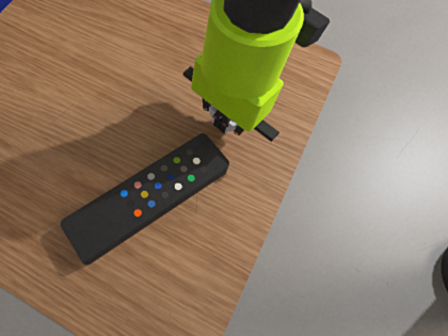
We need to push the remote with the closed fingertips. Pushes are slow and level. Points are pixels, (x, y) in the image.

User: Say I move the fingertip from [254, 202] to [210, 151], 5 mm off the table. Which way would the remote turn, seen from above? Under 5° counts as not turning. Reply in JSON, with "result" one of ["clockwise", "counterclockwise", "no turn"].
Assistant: {"result": "counterclockwise"}
